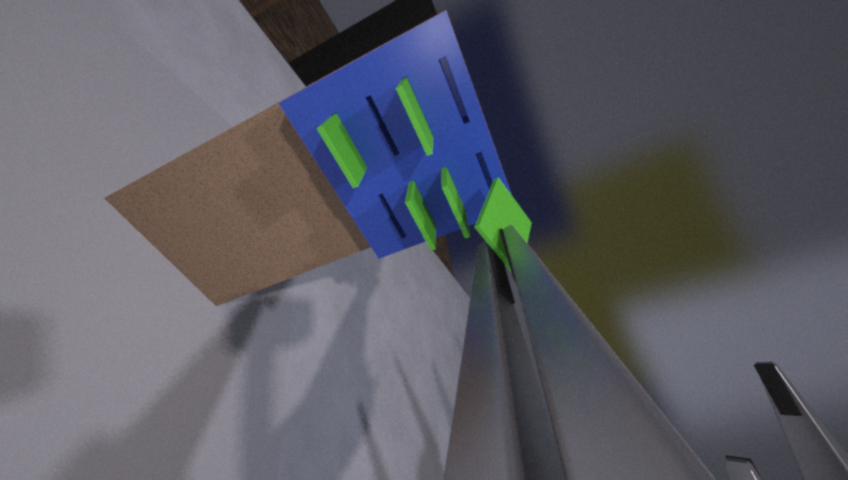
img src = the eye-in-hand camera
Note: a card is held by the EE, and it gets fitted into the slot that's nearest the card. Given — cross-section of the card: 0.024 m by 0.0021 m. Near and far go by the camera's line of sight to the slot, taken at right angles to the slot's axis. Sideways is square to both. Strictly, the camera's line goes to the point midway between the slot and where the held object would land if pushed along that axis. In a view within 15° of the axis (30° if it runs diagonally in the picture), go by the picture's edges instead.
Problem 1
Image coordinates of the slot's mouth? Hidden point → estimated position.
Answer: (488, 179)
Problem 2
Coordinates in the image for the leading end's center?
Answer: (513, 201)
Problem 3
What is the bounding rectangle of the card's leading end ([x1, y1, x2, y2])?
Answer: [493, 177, 531, 224]
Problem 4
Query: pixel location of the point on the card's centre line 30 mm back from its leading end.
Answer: (499, 248)
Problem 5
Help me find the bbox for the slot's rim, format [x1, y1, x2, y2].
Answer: [475, 151, 500, 204]
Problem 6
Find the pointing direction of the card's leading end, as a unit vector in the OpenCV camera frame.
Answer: [0.34, -0.61, 0.71]
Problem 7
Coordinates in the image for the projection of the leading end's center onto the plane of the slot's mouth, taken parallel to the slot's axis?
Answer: (508, 190)
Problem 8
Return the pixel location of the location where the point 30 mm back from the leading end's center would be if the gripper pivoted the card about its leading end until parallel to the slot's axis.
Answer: (530, 241)
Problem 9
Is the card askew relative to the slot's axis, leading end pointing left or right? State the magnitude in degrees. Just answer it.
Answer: Right, 20°
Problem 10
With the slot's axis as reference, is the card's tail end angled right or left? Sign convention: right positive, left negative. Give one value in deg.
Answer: -20
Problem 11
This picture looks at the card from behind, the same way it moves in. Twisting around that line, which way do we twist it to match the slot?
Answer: Clockwise.
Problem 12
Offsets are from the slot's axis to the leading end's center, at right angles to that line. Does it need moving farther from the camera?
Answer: No.
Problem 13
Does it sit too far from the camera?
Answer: Yes.
